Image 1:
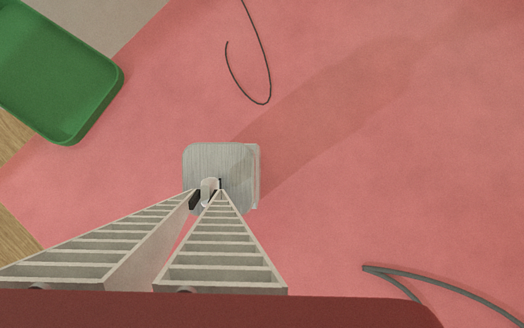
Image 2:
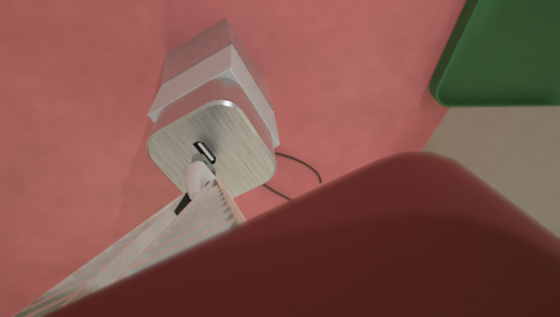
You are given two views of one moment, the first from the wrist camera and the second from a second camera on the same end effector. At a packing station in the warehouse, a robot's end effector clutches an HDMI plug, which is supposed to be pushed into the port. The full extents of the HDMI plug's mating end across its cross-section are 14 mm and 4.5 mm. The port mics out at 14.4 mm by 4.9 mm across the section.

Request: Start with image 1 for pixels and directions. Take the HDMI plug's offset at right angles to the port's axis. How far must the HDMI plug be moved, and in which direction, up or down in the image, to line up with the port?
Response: 1.1 mm down
